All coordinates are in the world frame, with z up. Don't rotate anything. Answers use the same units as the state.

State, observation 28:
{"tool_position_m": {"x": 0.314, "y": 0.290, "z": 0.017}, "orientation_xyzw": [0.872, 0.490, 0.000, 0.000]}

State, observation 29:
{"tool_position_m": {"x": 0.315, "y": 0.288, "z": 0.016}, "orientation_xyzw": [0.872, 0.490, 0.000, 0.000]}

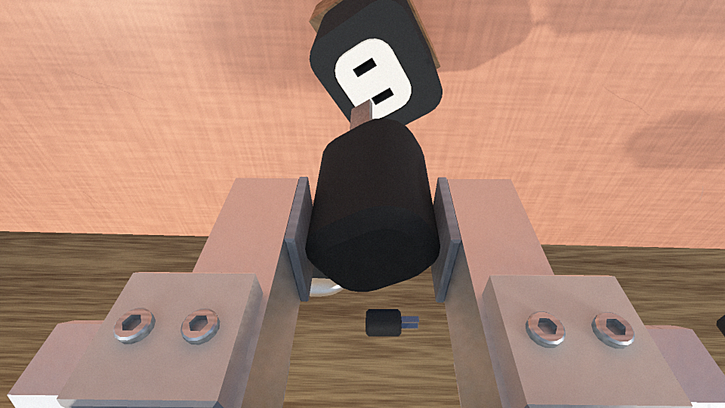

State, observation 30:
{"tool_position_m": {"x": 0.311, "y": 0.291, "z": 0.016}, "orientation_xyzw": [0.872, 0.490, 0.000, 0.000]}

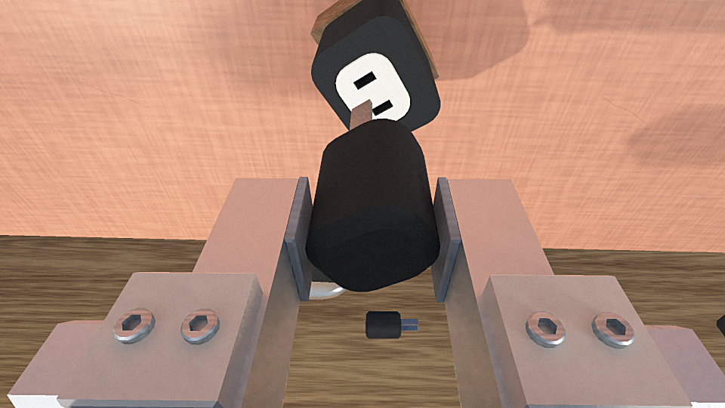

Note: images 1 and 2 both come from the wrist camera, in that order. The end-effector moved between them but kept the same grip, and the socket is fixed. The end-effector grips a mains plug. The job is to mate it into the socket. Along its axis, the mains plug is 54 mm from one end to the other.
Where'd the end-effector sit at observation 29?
{"x": 0.315, "y": 0.288, "z": 0.016}
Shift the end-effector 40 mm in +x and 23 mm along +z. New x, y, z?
{"x": 0.351, "y": 0.291, "z": 0.039}
